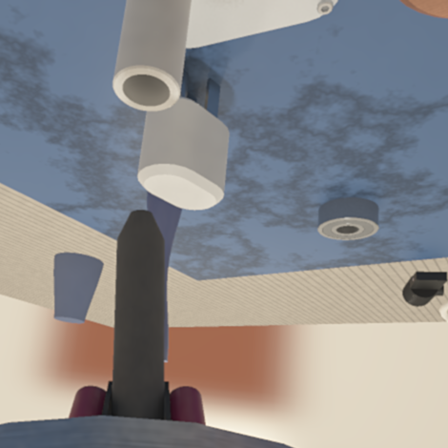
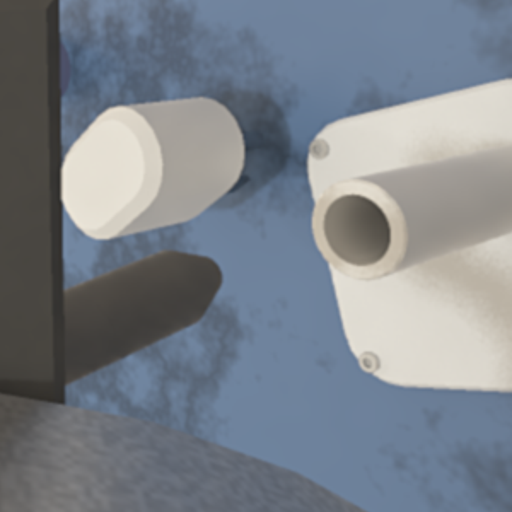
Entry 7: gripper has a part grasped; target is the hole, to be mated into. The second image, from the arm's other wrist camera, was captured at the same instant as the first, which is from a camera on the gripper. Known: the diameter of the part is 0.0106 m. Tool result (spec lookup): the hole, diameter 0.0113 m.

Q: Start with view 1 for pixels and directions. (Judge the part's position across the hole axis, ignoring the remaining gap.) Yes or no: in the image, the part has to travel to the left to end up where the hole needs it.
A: Yes
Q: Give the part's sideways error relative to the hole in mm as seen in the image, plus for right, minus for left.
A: +2.8 mm
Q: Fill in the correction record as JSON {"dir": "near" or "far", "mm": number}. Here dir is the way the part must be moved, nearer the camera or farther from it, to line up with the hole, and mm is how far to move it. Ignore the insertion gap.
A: {"dir": "near", "mm": 3.1}
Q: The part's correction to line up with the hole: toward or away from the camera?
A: Toward
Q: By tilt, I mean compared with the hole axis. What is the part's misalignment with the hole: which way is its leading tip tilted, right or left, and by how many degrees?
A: Left, 6 degrees
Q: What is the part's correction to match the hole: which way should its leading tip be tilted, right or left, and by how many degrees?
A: Right, 6 degrees
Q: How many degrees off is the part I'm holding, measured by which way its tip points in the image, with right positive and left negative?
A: -6°
